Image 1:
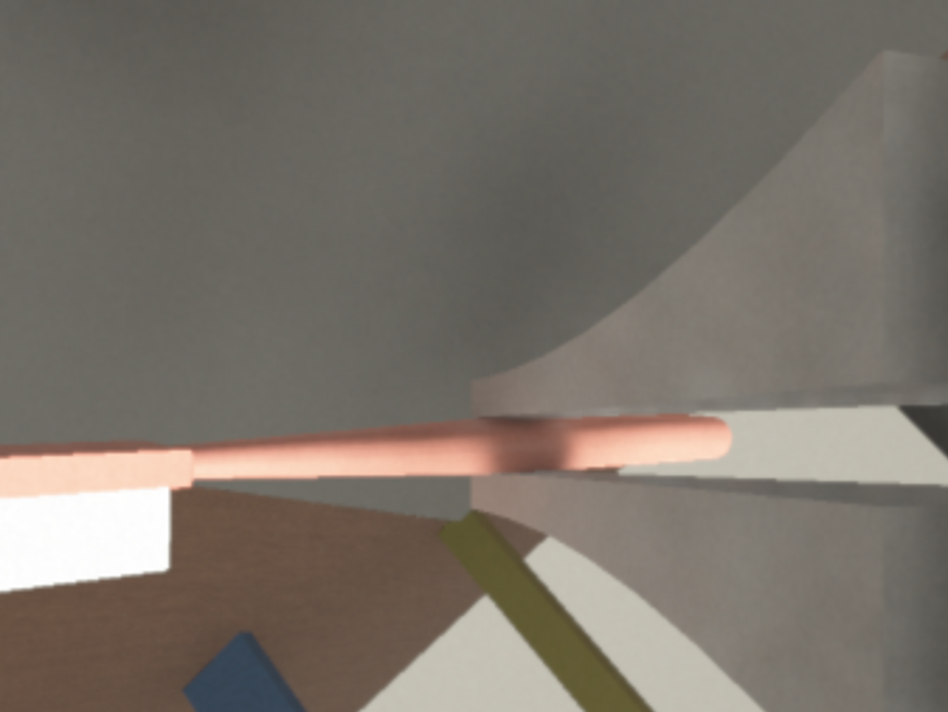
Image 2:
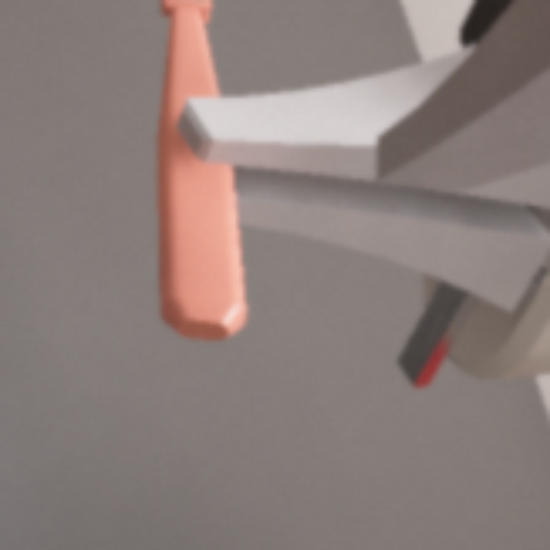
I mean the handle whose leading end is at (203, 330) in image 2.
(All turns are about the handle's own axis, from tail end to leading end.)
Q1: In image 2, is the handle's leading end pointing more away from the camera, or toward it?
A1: Toward
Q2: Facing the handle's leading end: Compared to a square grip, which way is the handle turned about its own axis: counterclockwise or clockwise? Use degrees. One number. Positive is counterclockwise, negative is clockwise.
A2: 6
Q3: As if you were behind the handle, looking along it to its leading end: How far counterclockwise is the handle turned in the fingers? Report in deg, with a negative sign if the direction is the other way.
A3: -6
